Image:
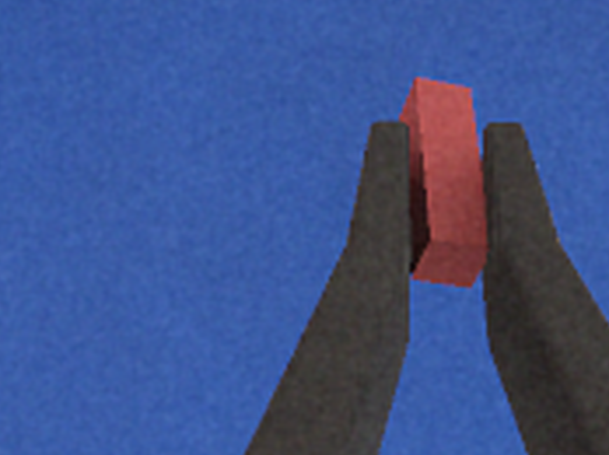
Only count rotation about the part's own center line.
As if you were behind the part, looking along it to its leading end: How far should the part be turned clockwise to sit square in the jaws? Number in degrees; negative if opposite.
-16.4
